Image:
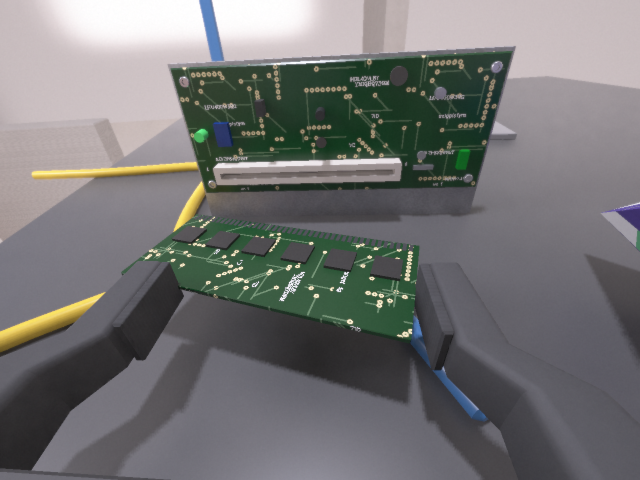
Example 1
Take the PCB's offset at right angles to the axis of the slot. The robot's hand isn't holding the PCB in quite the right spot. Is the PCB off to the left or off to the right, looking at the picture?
It's off to the right.

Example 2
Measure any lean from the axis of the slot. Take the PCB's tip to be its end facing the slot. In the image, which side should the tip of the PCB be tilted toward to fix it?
Left

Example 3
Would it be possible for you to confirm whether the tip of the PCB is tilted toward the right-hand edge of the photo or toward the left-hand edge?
It is tilted toward the right-hand edge.

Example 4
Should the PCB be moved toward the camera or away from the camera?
toward the camera

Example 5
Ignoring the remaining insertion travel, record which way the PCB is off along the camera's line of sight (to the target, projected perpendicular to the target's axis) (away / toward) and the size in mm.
Away, 1.1 mm

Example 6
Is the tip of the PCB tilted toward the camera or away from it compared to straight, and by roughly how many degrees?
Toward the camera, 5°
